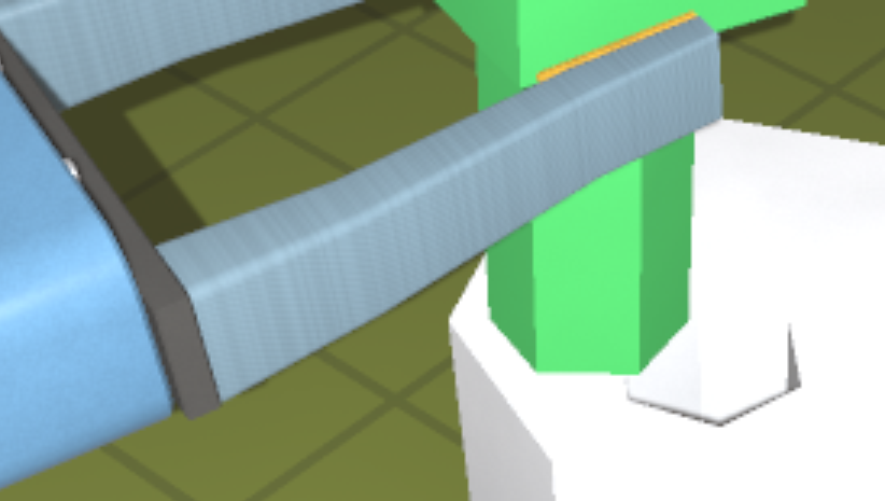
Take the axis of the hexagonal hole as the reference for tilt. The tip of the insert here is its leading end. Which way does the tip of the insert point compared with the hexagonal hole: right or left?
Left
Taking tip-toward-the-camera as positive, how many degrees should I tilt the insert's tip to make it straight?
-2.5 degrees
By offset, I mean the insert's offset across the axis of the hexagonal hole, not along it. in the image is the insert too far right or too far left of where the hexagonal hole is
too far left
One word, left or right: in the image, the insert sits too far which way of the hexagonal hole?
left
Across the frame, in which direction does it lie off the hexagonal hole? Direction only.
left
